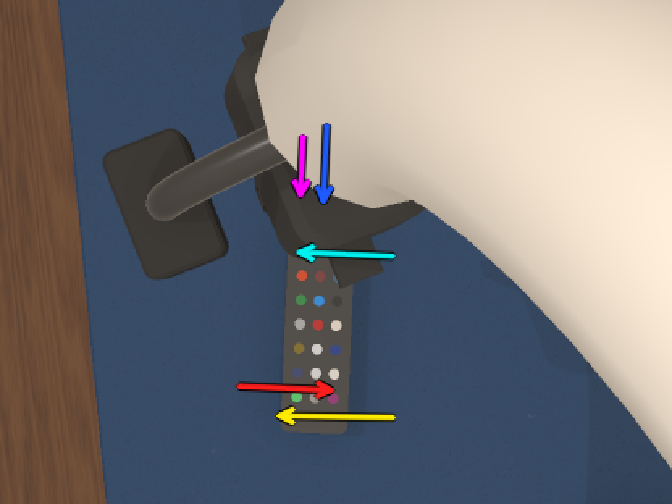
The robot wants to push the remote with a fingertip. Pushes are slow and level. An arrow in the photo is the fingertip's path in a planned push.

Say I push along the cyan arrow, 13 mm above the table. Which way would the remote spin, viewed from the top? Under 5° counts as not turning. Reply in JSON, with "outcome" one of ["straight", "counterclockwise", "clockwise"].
{"outcome": "counterclockwise"}
